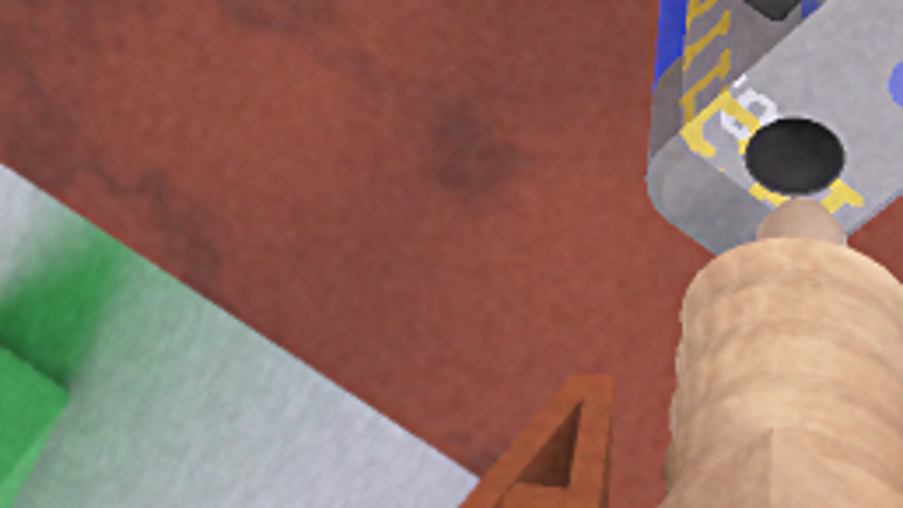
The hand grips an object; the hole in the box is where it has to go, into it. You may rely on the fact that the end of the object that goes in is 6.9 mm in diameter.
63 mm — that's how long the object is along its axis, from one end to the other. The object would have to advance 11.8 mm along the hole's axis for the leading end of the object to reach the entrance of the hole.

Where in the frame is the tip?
[802, 220]

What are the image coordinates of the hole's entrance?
[794, 157]

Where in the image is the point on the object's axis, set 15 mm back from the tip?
[797, 364]

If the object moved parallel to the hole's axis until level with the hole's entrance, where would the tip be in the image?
[798, 126]

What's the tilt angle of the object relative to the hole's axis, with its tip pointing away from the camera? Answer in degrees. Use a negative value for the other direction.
-1

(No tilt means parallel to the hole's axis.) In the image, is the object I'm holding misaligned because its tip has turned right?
Yes

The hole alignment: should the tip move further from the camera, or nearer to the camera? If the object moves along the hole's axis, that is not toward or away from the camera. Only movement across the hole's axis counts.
Further

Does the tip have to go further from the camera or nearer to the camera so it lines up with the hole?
Further
